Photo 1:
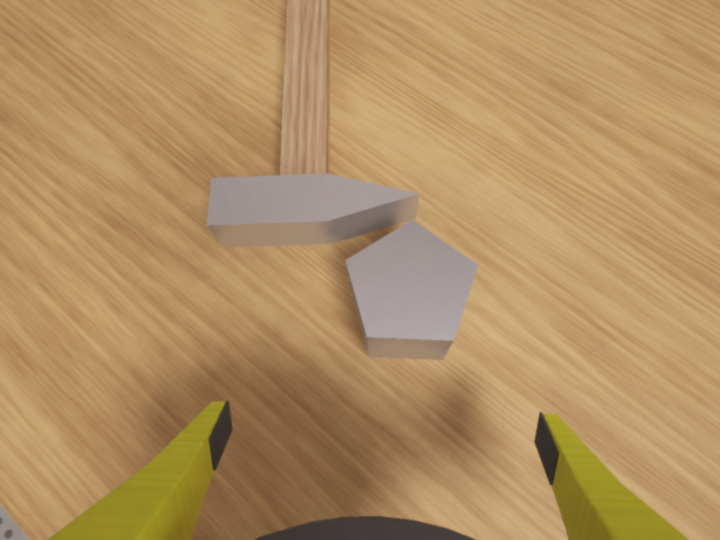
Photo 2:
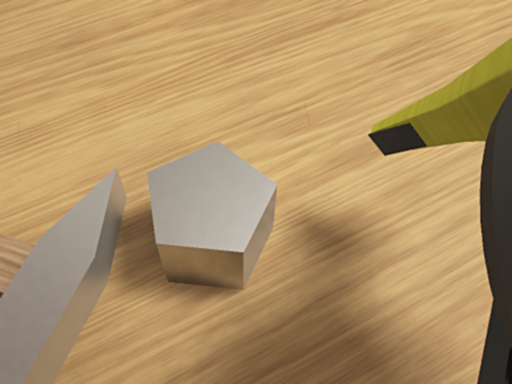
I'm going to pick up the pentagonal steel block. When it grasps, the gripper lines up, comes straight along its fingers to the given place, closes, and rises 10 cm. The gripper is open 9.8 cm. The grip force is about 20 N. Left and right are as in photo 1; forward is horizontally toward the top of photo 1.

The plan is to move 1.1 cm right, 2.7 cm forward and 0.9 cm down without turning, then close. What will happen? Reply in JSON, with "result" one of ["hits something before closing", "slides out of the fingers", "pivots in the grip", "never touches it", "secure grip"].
{"result": "never touches it"}

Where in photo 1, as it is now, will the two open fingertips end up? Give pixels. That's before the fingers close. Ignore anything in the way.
(275, 340) and (552, 349)

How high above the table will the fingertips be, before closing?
3.9 cm
